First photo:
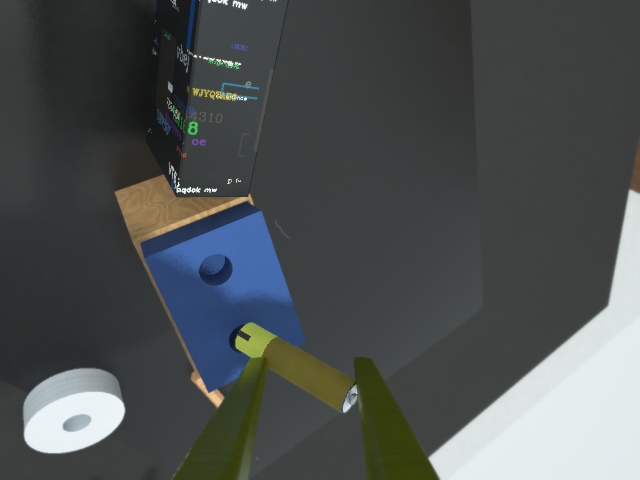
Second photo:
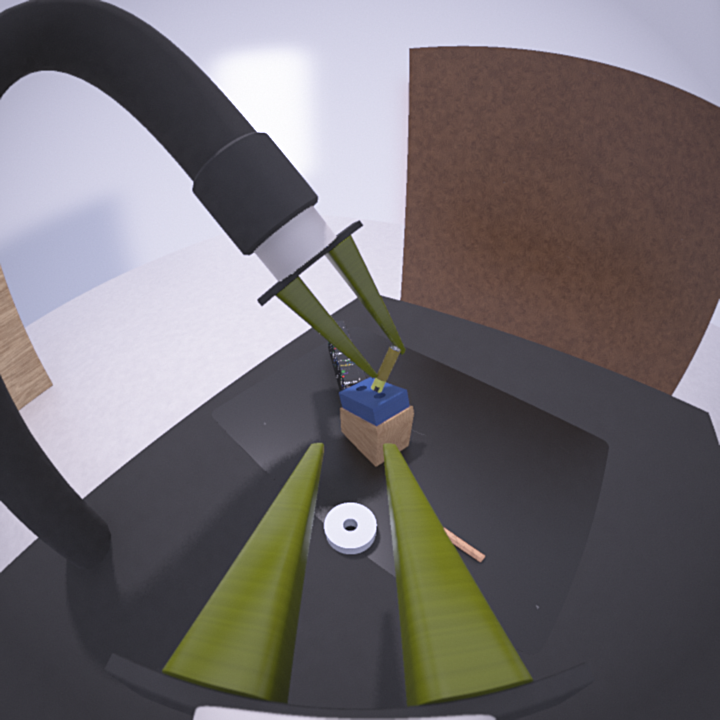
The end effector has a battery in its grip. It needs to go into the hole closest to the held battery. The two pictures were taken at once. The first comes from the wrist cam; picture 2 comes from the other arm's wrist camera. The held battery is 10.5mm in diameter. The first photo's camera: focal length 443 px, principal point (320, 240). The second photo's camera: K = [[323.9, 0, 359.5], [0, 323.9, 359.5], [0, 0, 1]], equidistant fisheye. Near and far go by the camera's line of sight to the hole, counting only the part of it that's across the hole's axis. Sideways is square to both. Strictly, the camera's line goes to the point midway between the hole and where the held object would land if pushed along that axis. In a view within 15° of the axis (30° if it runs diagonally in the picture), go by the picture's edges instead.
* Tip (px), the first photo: (244, 335)
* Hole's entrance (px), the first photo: (244, 338)
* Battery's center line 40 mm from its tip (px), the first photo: (340, 391)
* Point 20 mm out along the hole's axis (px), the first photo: (260, 366)
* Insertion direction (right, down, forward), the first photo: [-0.42, -0.26, 0.87]
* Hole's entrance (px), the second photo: (379, 395)
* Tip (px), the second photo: (376, 389)
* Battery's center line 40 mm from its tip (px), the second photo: (393, 352)
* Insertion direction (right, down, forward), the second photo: [0.21, 0.92, 0.33]
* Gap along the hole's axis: 5 mm
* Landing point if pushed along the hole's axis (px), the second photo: (377, 394)
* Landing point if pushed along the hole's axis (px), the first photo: (240, 329)
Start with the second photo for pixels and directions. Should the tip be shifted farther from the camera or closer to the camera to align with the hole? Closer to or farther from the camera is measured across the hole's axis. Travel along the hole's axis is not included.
Closer
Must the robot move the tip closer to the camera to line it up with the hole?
Yes
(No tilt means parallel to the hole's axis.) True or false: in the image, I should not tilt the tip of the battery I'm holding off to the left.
True
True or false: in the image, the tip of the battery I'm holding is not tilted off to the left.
False
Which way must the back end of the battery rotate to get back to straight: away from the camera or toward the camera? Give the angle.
Away from the camera, 3°
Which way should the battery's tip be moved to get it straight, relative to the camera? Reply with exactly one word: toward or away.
toward
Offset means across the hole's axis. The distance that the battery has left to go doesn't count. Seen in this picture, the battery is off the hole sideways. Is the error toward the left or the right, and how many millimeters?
Toward the left, 2 mm
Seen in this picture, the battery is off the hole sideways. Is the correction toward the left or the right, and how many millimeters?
Toward the right, 2 mm
